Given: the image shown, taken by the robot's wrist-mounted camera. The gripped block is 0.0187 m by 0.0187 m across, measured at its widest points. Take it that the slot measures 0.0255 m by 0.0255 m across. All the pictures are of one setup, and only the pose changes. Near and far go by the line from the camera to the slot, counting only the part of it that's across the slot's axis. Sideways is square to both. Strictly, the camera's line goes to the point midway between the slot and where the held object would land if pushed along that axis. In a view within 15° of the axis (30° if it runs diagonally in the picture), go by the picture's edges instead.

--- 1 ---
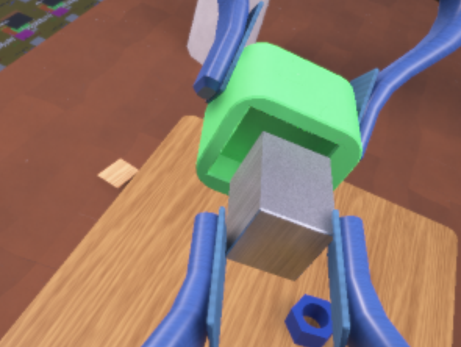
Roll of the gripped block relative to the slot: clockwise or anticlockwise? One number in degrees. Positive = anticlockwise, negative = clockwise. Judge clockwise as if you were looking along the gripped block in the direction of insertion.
1
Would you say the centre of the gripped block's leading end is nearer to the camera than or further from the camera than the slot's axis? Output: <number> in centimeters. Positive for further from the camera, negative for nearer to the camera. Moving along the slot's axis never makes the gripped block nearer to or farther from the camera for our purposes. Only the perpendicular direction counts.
-0.37
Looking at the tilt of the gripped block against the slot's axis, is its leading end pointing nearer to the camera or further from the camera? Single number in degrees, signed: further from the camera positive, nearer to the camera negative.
0
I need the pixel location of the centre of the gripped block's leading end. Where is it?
[279, 168]
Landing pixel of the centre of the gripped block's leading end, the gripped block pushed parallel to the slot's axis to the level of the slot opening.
[279, 149]

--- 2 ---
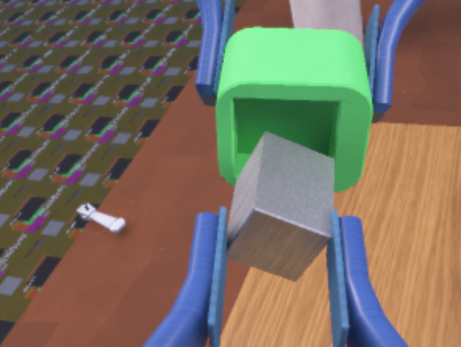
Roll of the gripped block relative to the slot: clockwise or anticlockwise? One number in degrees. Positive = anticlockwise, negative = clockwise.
-23
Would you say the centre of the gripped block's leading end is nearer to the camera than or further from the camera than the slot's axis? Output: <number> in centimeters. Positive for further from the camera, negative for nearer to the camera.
0.56
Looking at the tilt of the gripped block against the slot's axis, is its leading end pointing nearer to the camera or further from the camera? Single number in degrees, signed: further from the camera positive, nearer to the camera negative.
0
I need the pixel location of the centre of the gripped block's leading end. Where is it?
[283, 168]
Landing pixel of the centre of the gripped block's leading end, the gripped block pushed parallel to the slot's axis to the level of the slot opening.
[284, 157]

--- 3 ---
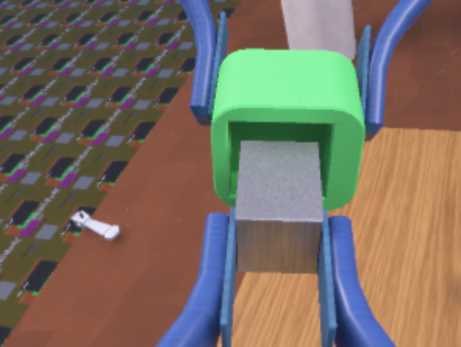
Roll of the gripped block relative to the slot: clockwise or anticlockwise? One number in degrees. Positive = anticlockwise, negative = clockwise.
0
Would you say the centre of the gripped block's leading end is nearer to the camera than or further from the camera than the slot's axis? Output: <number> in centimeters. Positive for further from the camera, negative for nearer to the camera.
0.00
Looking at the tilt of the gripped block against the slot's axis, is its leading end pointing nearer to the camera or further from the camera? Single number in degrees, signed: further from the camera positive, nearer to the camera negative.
0
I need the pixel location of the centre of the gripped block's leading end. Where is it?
[278, 168]
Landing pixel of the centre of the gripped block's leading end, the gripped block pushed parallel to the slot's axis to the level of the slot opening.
[278, 162]

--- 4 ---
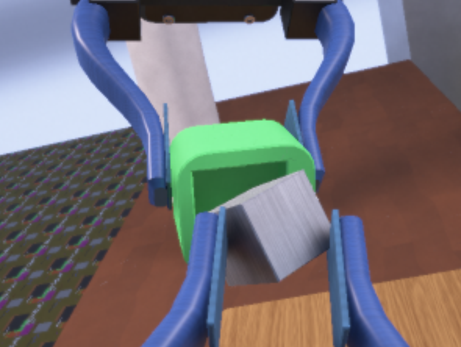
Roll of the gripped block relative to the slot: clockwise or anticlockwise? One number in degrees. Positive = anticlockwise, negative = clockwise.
16
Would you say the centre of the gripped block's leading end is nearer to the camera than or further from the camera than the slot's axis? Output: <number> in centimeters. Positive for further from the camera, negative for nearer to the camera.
0.14
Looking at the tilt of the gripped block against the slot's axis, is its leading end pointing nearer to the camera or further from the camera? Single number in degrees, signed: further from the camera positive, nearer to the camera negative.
22
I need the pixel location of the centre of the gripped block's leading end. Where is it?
[240, 235]
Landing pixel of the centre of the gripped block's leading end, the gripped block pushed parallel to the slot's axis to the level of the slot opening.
[233, 220]

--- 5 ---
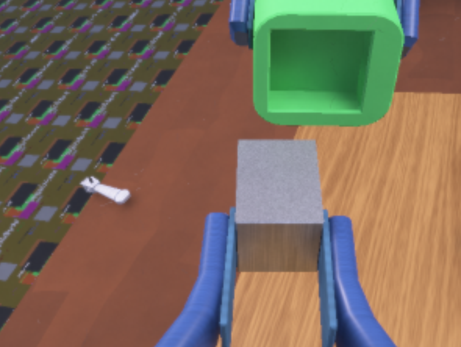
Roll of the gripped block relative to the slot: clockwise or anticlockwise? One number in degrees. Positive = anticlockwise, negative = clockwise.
0
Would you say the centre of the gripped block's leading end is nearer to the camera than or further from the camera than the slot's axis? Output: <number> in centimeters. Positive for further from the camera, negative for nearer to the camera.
1.23
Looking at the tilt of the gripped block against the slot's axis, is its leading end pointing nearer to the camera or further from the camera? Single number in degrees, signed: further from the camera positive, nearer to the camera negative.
-2
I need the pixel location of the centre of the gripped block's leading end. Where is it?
[275, 165]
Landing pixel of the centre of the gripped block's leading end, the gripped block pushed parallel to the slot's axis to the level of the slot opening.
[275, 112]

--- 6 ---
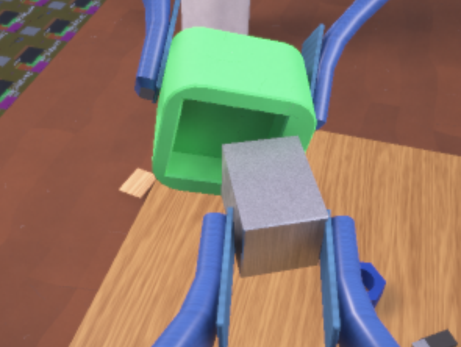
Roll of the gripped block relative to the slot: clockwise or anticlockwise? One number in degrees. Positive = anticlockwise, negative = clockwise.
12
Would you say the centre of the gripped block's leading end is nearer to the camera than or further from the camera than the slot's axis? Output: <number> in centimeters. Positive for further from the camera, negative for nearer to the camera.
0.26
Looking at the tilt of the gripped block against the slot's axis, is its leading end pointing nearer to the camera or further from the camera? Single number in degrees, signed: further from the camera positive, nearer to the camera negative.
-3
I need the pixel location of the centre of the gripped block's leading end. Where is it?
[258, 165]
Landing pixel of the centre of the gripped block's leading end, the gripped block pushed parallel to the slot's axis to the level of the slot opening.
[256, 152]
